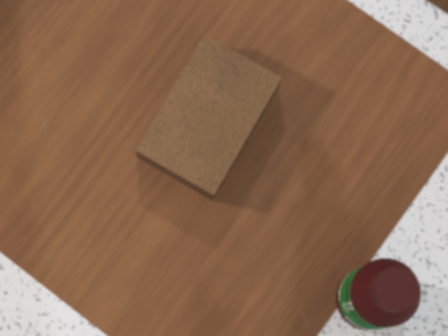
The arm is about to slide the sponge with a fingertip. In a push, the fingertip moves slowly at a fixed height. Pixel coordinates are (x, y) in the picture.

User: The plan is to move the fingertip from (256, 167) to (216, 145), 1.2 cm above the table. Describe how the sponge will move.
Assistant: It slides, and turns clockwise by about 10° (seen from above).
